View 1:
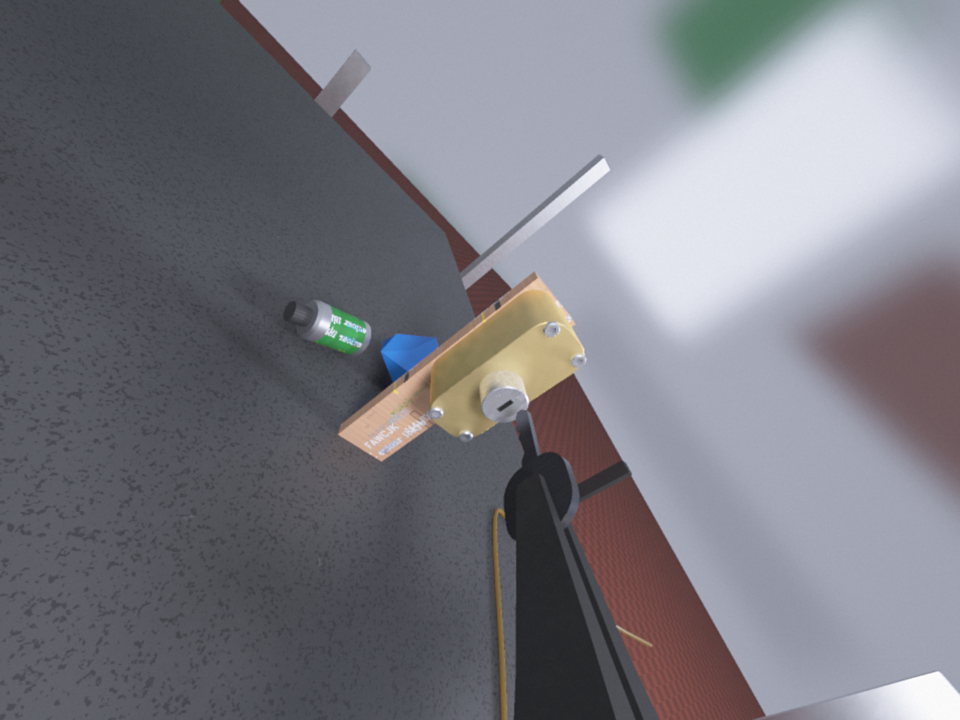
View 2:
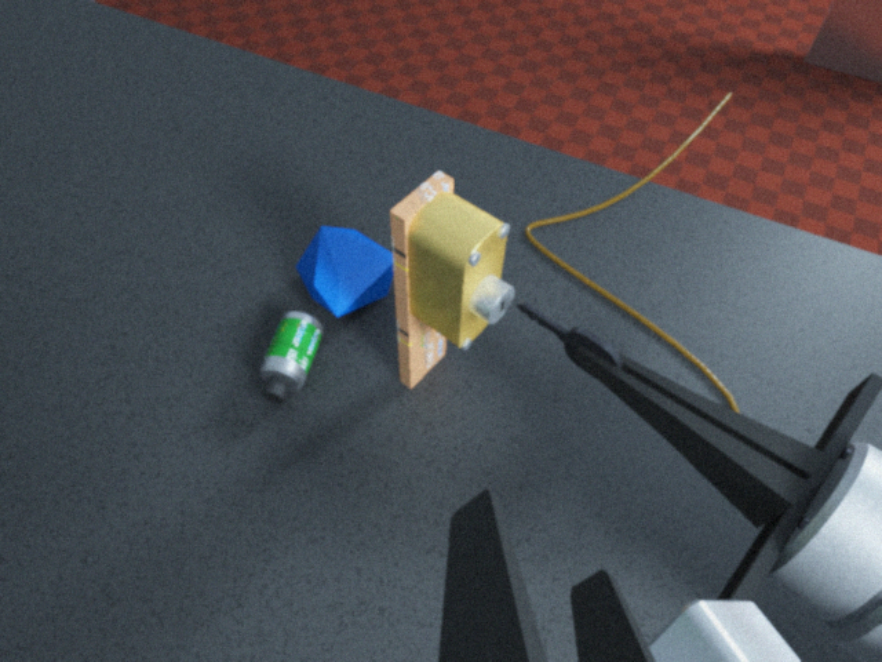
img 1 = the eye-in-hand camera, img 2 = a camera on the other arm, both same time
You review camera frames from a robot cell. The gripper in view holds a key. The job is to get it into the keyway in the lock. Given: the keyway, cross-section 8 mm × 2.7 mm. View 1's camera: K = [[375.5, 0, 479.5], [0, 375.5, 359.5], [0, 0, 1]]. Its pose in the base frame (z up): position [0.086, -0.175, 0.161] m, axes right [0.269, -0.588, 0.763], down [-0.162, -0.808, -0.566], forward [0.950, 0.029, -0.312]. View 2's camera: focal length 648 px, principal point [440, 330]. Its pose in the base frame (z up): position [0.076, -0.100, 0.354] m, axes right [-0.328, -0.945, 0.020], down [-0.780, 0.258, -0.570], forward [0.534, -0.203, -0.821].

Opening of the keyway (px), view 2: [502, 306]
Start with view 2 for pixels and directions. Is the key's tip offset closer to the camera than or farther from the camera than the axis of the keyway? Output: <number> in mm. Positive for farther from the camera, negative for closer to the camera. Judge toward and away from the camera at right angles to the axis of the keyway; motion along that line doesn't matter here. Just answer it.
-3
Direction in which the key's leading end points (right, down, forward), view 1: [-0.05, -0.54, 0.84]
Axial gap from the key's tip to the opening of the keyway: 7 mm
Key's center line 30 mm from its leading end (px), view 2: [570, 339]
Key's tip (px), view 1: [520, 412]
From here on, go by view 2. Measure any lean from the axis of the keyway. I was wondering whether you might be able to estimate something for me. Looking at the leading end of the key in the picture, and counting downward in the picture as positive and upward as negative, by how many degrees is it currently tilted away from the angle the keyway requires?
-3°
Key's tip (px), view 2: [517, 303]
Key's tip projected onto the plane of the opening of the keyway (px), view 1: [518, 401]
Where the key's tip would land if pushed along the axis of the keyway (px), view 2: [506, 296]
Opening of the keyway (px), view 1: [505, 405]
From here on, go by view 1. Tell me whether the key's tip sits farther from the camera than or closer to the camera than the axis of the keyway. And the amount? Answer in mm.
Closer, 1 mm
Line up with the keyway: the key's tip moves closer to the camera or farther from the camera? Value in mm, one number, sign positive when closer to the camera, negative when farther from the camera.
-1
